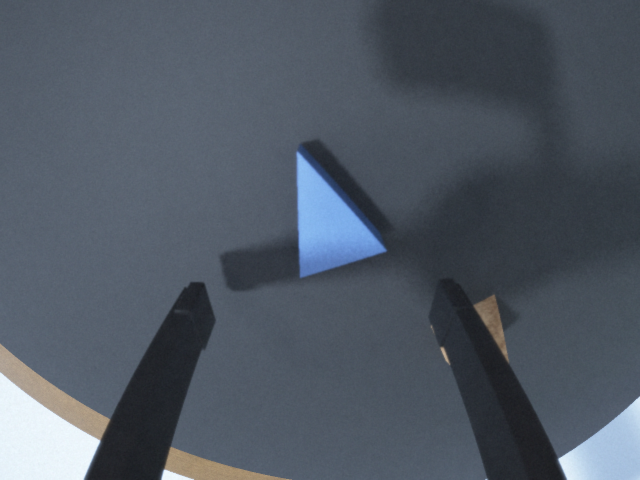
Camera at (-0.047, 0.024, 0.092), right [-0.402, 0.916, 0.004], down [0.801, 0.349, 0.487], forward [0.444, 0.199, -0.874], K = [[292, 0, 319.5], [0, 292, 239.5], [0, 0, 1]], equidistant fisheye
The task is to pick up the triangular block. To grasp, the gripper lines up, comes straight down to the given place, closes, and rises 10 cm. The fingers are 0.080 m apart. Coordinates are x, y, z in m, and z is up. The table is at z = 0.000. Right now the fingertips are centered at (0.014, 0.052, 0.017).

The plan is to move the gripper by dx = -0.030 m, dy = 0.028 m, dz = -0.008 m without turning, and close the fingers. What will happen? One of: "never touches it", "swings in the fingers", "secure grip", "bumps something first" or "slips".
bumps something first
